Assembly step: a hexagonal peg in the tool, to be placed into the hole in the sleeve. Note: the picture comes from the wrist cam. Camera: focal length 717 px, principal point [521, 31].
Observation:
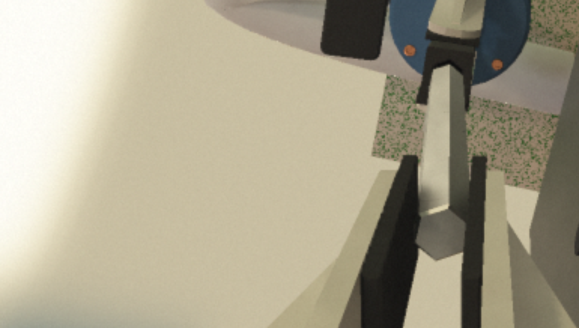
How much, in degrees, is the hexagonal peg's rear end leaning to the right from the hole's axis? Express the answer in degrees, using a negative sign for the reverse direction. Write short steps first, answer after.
Leading end at [446, 80]
50 mm back along its center line: [444, 151]
If it were straight, that would be at [432, 129]
The difference has a component of 11.1 px to the right
At about 5.56 px/mm, that's 11.1 / 5.56 = 2.0 mm
Its rear end leans asin(2.0 / 50) = 2° that way, so its leading end points to the left
=> +2
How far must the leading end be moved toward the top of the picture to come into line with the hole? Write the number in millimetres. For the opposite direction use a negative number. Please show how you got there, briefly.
Leading end at [446, 80], hole at [447, 75]
Gap along the axis ≈ 28.6 mm
Pushed straight in, it lands at [451, 63]
Its miss has a component of 12.8 px toward the top of the picture
Scale that way ≈ 3.42 px/mm
Offset = 12.8 / 3.42 = 3.7 mm
=> -3.7
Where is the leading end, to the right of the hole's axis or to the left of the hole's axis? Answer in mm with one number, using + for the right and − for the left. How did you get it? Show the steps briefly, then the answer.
Leading end at [446, 80], hole at [447, 75]
Gap along the axis ≈ 28.6 mm
Pushed straight in, it lands at [451, 63]
Its miss has a component of 4.1 px to the right
Scale that way ≈ 3.47 px/mm
Offset = 4.1 / 3.47 = 1.2 mm
=> +1.2
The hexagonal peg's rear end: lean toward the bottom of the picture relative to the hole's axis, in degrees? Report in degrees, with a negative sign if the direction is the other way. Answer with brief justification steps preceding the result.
Leading end at [446, 80]
50 mm back along its center line: [444, 151]
If it were straight, that would be at [432, 129]
The difference has a component of 21.9 px toward the bottom of the picture
At about 5.41 px/mm, that's 21.9 / 5.41 = 4.0 mm
Its rear end leans asin(4.0 / 50) = 5° that way, so its leading end points toward the top of the picture
=> +5
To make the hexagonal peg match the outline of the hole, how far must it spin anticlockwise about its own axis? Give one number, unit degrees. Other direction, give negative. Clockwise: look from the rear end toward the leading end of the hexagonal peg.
+3
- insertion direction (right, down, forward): [-0.06, -0.11, 0.99]
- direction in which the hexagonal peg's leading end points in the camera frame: [-0.10, -0.19, 0.98]
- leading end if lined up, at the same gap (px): [441, 95]
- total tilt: 5°
